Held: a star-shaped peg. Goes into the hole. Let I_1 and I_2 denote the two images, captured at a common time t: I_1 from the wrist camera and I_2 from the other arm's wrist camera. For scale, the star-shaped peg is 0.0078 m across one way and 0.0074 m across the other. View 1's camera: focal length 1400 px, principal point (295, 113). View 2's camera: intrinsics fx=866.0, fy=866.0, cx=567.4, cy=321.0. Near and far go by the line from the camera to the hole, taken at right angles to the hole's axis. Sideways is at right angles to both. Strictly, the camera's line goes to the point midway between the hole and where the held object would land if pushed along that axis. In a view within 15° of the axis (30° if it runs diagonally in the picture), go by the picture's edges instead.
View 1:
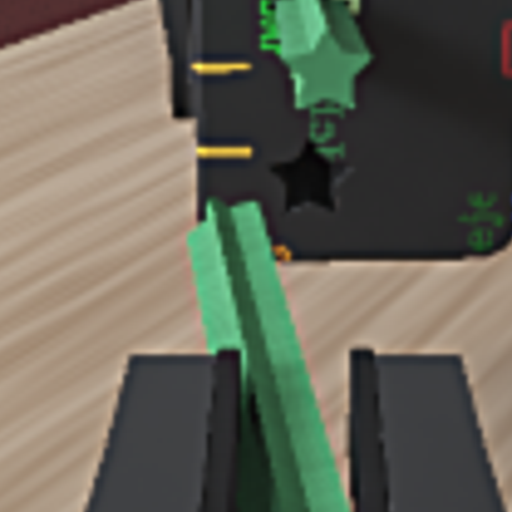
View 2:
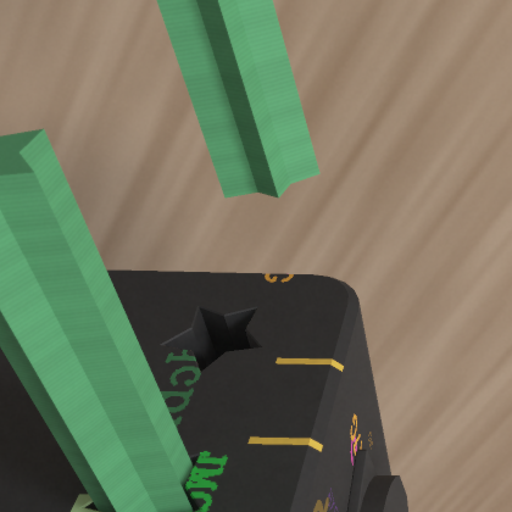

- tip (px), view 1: (226, 227)
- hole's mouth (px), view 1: (310, 178)
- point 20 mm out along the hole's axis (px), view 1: (319, 232)
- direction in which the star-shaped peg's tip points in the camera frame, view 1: [-0.16, -0.38, 0.91]
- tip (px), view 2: (271, 180)
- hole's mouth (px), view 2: (215, 334)
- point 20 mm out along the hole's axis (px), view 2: (154, 160)
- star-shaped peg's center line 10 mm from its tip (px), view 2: (234, 61)
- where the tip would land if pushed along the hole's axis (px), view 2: (310, 337)
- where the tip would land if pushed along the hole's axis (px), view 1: (228, 178)

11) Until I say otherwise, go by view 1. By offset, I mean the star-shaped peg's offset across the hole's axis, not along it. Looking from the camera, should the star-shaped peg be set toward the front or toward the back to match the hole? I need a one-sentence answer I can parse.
It should be set toward the back.

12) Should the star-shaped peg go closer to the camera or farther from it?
Farther

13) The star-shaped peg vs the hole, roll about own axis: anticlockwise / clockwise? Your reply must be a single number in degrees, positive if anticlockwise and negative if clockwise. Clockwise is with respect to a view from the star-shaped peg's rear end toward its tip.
25

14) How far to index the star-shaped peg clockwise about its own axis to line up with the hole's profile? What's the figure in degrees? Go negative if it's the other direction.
25

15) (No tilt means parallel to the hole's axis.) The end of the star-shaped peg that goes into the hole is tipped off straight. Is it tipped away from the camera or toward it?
toward

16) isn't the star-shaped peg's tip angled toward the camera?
yes

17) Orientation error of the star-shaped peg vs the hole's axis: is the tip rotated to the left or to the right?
left

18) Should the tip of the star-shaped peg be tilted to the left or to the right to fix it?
The tip should be tilted to the right.

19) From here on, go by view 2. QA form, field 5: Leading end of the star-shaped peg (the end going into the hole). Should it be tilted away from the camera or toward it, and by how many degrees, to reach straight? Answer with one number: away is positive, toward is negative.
12°
